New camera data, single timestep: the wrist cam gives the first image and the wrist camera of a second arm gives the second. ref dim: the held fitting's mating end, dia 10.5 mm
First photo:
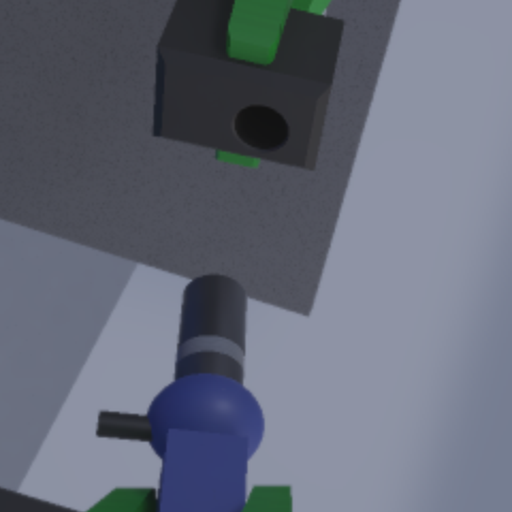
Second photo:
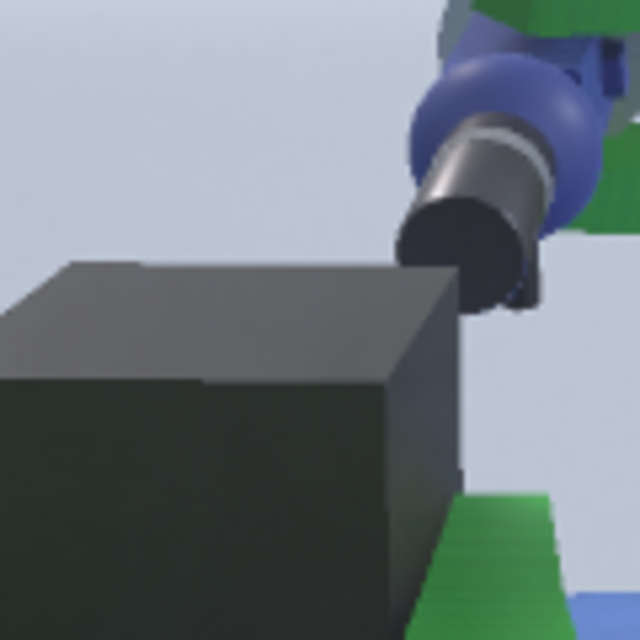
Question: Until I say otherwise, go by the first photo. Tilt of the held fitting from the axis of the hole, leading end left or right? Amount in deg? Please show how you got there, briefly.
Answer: Leading end at (215, 295)
30 mm back along its center line: (203, 445)
If it were straight, that would be at (175, 443)
The difference has a component of 28.4 px right
At about 7.03 px/mm, that's 28.4 / 7.03 = 4.0 mm
Its tail end leans asin(4.0 / 30) = 8° that way, so its leading end points left
So: 8° left

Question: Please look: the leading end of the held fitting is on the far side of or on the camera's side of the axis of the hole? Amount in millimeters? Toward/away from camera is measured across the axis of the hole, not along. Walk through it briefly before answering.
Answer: The first photo: leading end at (215, 295), hole at (260, 129)
The second photo: leading end at (460, 256), hole at (252, 462)
Let g be the gap along the axis, d the offset away from the first photo's camera, and s the offset to the right in the first photo
s ≈ 0.1 mm
In the first photo it looks 28.0 mm out along the axis: 0.61 g + 0.79 d = 28.0
In the second photo it looks 21.9 mm out along the axis: 0.37 g - 0.62 d + 0.69 s = 21.9
Solving: g = 51.6 mm, d = -4.4 mm
So: 4.4 mm to the camera's side

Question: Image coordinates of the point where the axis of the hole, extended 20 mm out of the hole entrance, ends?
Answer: (243, 192)

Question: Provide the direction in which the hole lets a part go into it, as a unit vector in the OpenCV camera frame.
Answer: [0.07, -0.73, 0.68]

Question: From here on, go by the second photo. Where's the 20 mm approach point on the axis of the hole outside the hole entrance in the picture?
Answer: (321, 370)

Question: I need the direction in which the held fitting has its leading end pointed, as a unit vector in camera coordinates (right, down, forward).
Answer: [-0.06, 0.30, -0.95]

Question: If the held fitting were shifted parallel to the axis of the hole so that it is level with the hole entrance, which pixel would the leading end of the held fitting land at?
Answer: (332, 454)

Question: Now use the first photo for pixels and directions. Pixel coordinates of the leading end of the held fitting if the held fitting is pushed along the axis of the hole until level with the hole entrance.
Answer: (265, 111)

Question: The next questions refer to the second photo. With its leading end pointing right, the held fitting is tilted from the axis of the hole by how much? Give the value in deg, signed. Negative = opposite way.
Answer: -1
